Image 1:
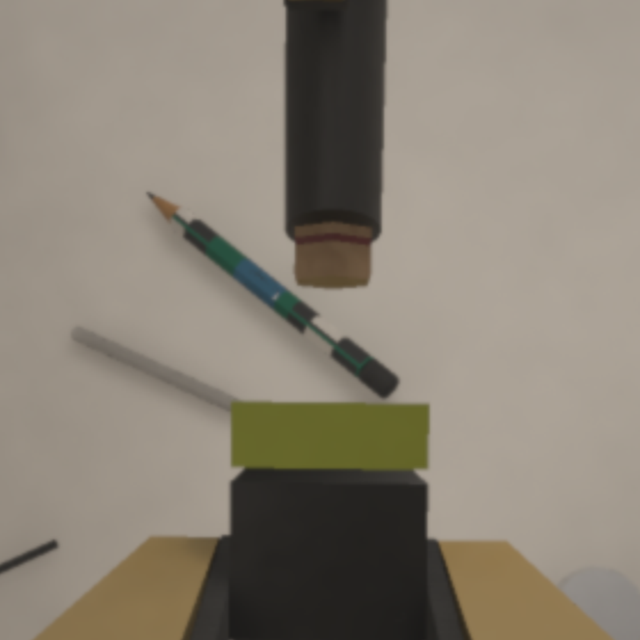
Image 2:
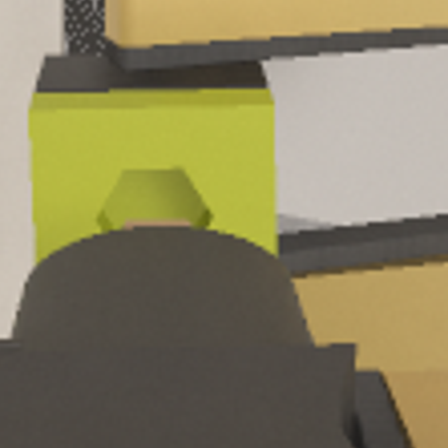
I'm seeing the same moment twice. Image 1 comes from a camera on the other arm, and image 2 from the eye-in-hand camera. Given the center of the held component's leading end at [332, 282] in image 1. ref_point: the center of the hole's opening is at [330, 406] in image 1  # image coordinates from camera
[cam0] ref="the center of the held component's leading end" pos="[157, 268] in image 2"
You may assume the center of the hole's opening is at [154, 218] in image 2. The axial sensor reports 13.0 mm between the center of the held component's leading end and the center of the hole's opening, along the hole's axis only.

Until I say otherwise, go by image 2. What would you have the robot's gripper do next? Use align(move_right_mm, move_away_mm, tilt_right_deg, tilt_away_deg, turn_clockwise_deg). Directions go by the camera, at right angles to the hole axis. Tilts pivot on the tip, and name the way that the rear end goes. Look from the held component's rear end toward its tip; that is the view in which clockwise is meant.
align(-0.2, 0.1, 0, 0, 0)

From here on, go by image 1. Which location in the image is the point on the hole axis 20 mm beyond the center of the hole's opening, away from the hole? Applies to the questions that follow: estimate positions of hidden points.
[332, 216]

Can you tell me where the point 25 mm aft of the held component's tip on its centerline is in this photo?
[335, 43]

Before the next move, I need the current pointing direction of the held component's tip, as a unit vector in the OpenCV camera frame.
[-0.01, 1.00, 0.02]

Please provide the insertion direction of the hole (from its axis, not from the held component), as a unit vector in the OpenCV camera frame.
[-0.01, 1.00, 0.02]

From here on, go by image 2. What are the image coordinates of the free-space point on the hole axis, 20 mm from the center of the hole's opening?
[155, 301]

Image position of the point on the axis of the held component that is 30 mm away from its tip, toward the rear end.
[163, 437]

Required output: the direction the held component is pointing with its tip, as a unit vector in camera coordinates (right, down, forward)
[-0.02, -0.29, 0.96]

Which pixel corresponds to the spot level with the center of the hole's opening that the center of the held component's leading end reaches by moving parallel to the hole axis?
[156, 217]

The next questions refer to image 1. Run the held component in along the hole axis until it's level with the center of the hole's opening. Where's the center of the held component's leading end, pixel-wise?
[330, 406]

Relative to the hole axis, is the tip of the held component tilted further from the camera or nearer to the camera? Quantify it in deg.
0°
